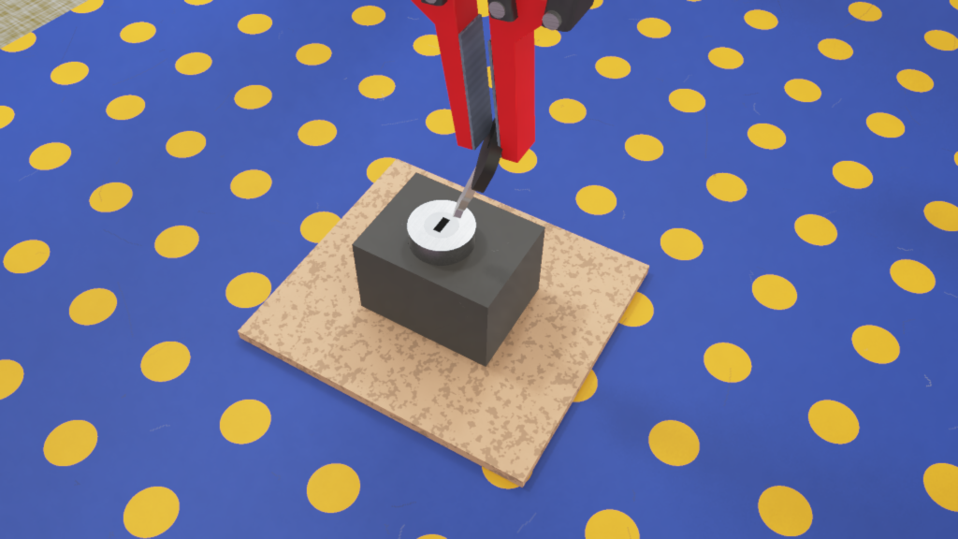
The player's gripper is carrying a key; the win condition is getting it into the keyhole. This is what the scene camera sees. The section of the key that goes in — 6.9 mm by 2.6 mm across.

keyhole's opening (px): [441, 224]
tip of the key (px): [456, 215]
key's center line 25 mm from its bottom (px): [475, 181]
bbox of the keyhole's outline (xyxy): [432, 216, 450, 233]
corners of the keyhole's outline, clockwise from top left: [443, 216], [450, 220], [439, 233], [432, 229]
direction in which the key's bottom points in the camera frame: [-0.27, 0.39, 0.88]
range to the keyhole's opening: 31.8 cm
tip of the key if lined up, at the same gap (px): [440, 200]
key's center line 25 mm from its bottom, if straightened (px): [455, 162]
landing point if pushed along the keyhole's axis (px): [456, 239]
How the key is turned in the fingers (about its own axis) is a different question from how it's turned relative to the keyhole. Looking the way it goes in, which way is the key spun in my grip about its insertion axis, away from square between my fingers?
Counterclockwise
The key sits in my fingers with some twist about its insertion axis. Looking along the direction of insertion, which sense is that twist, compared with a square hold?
Counterclockwise
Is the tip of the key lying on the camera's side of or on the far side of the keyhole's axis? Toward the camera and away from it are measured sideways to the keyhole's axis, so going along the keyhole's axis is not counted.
camera's side
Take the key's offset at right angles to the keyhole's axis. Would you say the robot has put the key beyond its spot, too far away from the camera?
No
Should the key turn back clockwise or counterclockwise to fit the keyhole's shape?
clockwise
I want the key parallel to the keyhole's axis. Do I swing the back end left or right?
left
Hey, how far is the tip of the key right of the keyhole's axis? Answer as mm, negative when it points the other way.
5.4
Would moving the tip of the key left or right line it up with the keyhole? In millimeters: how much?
5.4 mm left
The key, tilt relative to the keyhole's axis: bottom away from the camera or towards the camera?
away
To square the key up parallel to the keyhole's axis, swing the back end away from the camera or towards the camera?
away
